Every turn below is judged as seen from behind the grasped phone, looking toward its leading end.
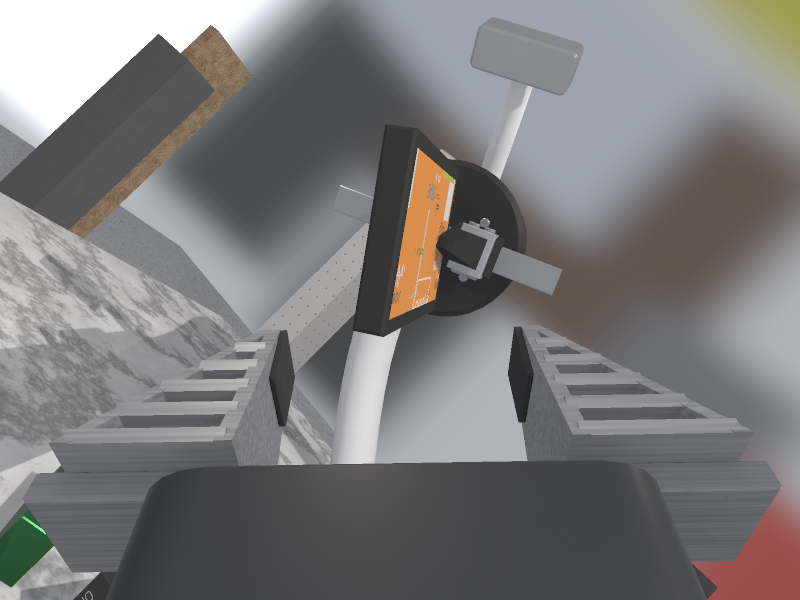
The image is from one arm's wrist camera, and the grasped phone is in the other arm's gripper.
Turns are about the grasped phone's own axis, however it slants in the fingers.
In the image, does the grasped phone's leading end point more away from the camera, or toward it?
toward
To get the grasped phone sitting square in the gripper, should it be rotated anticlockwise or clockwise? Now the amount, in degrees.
anticlockwise, 11 degrees
